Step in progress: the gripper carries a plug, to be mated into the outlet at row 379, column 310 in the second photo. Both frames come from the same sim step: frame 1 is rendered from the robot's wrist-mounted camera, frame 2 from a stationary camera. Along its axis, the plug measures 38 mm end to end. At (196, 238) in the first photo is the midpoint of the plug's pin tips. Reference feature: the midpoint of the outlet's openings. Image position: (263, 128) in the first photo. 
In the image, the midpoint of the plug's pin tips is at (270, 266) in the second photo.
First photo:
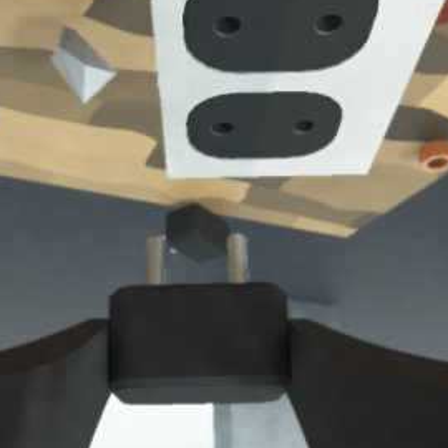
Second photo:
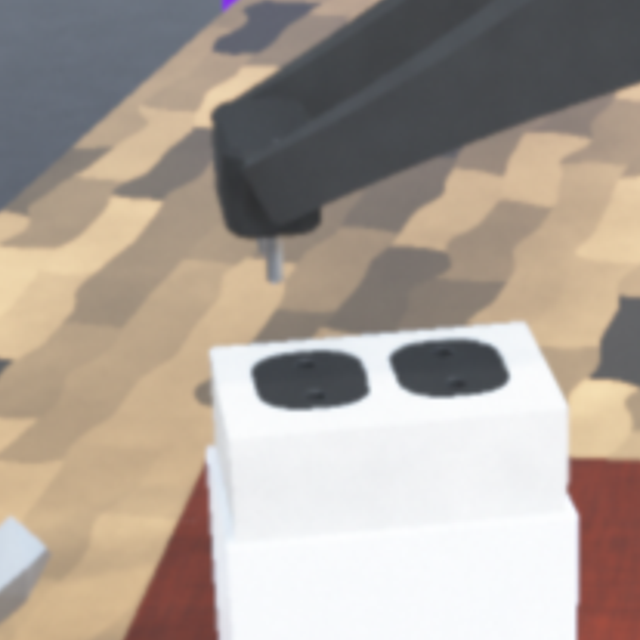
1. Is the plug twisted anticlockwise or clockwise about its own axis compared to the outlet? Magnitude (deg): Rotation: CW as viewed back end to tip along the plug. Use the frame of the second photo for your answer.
0°
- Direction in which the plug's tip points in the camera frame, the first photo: [-0.02, -0.97, 0.26]
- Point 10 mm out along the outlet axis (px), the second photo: (308, 342)
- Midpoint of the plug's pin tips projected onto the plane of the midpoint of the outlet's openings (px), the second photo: (275, 354)
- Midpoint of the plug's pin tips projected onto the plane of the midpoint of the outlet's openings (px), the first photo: (193, 145)
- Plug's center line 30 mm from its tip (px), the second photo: (265, 152)

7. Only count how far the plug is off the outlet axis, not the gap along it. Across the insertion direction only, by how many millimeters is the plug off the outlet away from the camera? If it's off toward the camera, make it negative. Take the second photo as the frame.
+15 mm

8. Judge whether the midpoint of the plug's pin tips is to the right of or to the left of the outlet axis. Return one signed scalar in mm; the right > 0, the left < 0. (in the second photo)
-9
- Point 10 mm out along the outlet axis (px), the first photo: (265, 167)
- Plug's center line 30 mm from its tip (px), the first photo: (199, 362)
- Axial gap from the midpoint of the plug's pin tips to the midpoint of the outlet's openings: 24 mm
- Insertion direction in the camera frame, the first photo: [-0.02, -0.97, 0.26]
